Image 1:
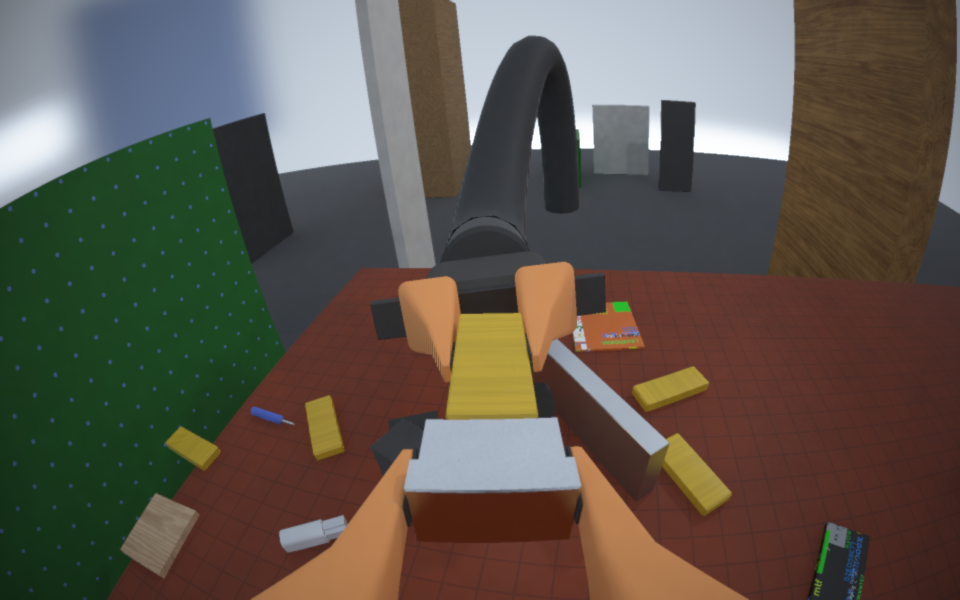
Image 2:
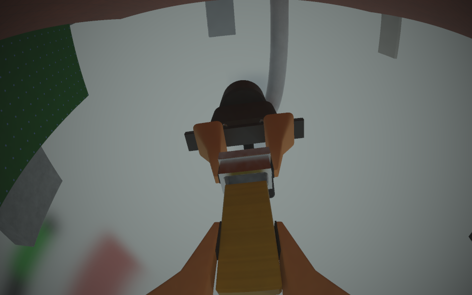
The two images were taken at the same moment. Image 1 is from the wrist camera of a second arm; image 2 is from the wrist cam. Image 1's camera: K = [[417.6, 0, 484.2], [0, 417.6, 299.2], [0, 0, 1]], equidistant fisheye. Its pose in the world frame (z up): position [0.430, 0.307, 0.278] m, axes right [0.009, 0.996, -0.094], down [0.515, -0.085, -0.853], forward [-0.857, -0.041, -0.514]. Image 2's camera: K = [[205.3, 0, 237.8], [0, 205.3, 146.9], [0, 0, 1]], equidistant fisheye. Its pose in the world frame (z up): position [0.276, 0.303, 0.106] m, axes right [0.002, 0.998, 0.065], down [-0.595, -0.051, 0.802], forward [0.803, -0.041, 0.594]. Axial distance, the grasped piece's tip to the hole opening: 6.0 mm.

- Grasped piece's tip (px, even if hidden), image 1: (492, 430)
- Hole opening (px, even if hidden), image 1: (491, 443)
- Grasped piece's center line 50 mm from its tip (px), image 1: (490, 339)
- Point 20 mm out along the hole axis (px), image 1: (491, 396)
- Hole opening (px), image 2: (246, 181)
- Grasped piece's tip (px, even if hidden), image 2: (246, 187)
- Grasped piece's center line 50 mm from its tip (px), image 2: (248, 263)
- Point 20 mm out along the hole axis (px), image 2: (246, 204)
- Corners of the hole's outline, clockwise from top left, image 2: (223, 177), (266, 172), (267, 185), (226, 190)
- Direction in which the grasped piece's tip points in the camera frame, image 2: [0.01, -0.48, 0.88]
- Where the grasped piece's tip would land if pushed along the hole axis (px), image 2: (246, 180)
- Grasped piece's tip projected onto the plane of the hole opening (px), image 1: (492, 445)
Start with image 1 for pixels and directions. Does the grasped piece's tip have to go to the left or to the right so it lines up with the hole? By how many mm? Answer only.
Left, 0.1 mm
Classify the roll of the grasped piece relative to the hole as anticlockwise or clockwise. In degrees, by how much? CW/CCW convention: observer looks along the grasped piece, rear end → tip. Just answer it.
0°
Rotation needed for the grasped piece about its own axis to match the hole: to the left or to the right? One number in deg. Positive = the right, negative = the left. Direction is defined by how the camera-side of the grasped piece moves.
0
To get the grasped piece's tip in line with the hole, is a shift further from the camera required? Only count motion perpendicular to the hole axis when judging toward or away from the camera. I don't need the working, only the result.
No
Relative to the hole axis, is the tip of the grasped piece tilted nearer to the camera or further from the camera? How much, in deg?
0°
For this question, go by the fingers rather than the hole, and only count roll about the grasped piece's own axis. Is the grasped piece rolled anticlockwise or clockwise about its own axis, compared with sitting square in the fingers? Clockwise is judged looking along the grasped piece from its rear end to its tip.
Anticlockwise
